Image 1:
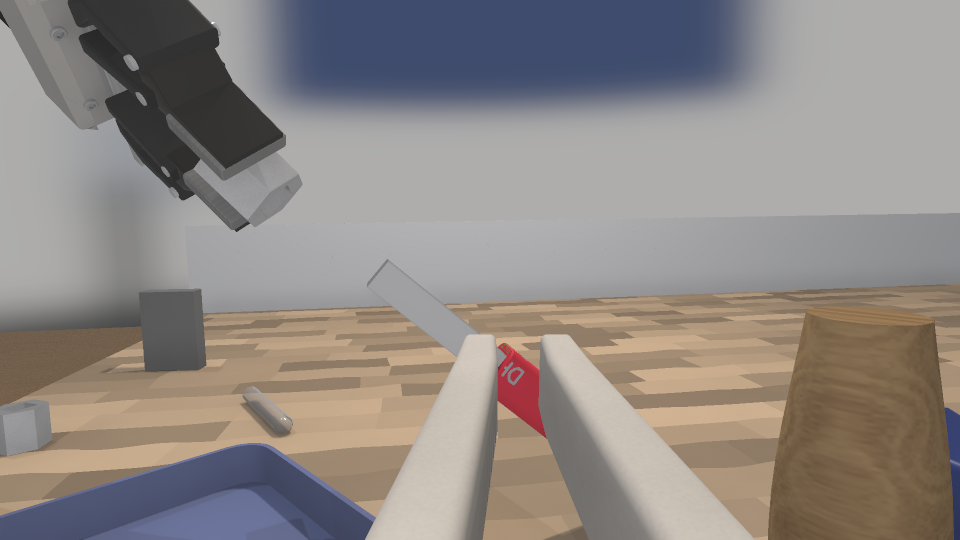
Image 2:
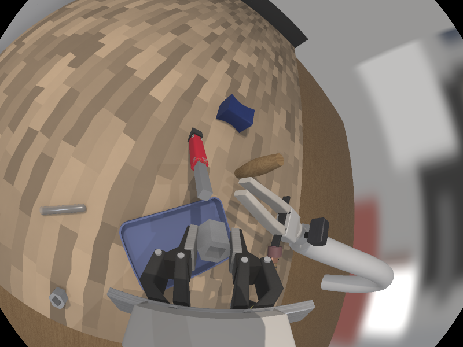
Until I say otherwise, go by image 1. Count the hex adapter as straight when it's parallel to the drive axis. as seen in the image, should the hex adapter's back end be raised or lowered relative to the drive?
it should be lowered.
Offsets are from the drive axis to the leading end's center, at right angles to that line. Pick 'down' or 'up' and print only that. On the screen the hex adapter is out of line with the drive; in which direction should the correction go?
up
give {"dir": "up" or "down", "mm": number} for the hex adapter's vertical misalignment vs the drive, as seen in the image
{"dir": "down", "mm": 2.5}
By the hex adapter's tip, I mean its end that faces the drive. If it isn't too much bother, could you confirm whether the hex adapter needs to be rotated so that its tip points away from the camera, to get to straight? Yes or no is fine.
Yes
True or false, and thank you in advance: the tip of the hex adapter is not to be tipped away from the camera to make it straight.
False
